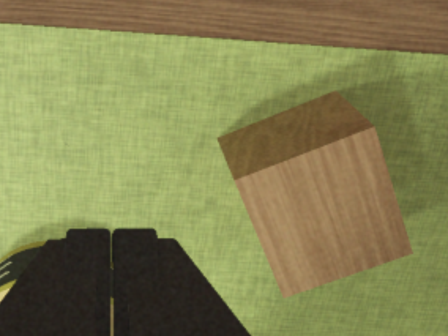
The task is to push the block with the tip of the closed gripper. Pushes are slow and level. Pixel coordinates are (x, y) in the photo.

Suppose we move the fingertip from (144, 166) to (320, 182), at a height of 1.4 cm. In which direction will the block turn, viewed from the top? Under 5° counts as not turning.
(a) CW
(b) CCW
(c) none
a
